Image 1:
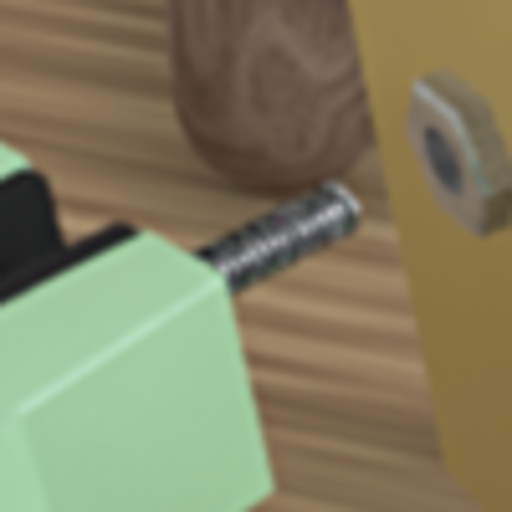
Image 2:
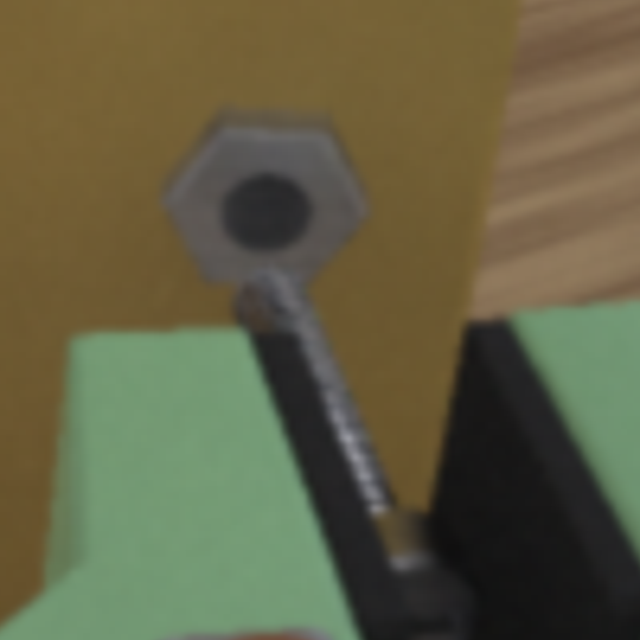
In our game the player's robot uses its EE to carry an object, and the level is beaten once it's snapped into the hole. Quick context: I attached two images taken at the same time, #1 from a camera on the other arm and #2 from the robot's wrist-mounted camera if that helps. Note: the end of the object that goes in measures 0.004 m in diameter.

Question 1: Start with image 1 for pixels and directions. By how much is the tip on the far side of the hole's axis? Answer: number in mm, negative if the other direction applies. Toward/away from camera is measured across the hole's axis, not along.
0.4
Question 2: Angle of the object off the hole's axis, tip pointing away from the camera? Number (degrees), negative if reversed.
9
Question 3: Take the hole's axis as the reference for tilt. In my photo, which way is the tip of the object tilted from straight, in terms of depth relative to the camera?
Away from the camera
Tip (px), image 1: (342, 206)
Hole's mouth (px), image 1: (443, 161)
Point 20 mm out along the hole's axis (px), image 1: (169, 271)
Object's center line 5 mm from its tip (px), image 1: (281, 238)
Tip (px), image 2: (267, 296)
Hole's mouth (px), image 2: (266, 213)
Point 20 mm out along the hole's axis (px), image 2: (279, 430)
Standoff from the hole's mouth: 7.6 mm
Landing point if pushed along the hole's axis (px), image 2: (262, 220)
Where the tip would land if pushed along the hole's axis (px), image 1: (443, 166)
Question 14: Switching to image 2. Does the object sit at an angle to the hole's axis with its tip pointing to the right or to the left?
Left
